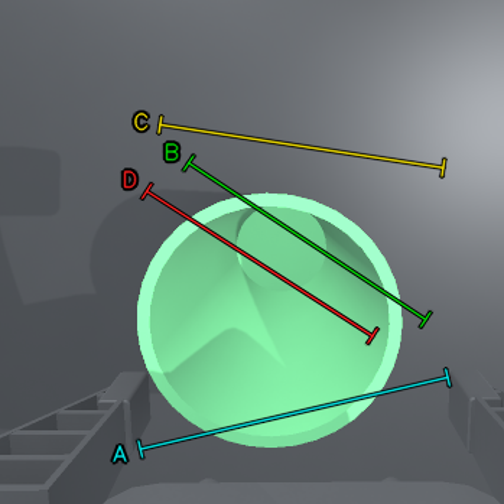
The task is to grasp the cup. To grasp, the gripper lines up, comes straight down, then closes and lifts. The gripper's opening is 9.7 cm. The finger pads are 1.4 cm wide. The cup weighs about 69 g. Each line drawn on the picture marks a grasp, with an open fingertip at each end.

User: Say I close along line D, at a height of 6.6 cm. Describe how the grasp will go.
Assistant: It's held firmly, and lifts cleanly.
